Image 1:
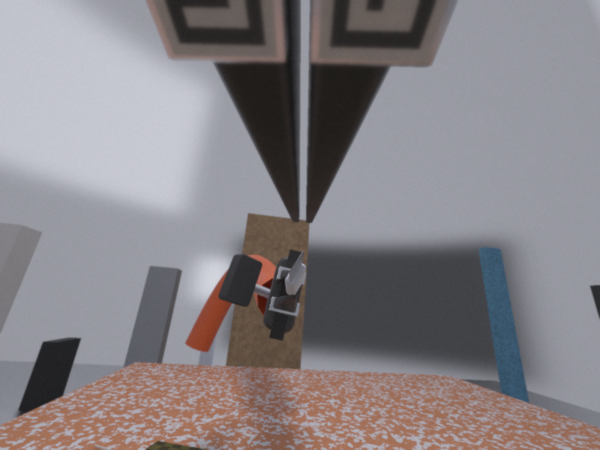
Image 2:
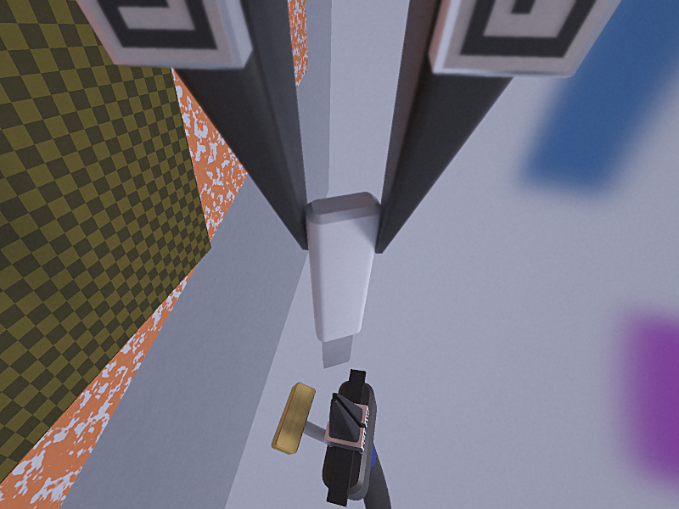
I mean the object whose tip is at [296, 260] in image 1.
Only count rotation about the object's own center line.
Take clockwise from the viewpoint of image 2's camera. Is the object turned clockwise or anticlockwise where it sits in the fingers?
Anticlockwise
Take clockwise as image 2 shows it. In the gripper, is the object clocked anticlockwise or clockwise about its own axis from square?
Anticlockwise
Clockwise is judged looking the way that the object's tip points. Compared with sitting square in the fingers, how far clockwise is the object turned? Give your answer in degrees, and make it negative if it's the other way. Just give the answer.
-20
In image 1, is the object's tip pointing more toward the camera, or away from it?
Toward
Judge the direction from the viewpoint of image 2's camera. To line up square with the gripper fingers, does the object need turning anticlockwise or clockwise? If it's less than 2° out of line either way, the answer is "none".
Clockwise
